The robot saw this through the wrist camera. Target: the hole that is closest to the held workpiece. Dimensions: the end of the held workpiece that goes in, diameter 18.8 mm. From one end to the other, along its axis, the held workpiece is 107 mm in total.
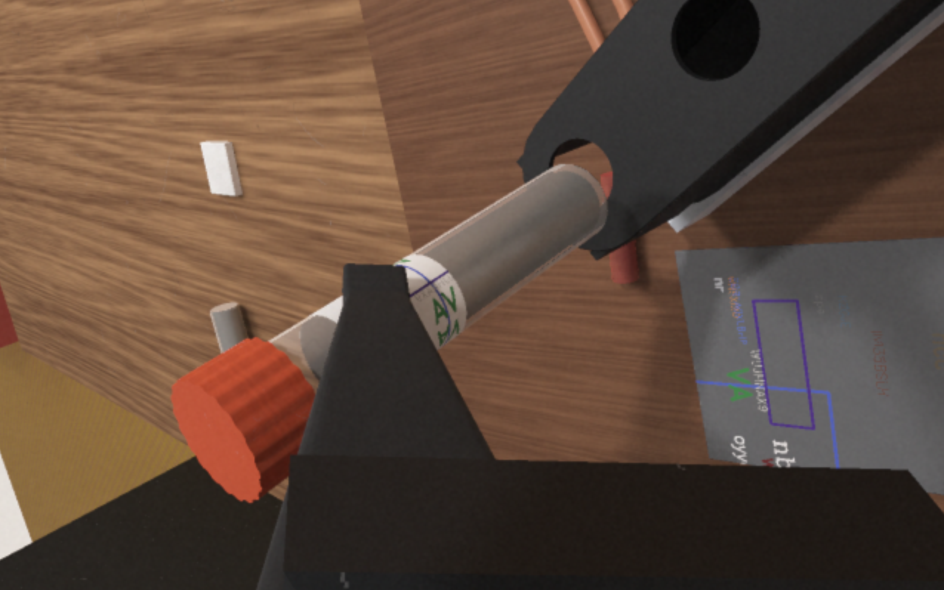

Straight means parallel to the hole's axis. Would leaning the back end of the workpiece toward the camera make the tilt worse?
No

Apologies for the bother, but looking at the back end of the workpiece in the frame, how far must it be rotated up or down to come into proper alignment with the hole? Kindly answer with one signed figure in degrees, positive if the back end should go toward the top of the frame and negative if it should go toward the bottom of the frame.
+6°

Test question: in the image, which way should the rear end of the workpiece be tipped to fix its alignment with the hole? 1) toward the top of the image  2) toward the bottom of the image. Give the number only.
1

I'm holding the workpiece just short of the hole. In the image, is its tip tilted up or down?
Up

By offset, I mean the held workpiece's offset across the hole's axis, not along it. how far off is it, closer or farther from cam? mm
closer, 9.9 mm

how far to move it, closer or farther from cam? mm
farther, 9.9 mm

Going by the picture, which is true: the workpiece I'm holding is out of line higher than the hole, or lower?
lower

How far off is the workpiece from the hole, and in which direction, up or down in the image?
5.1 mm down

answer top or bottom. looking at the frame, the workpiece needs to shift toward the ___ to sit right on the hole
top
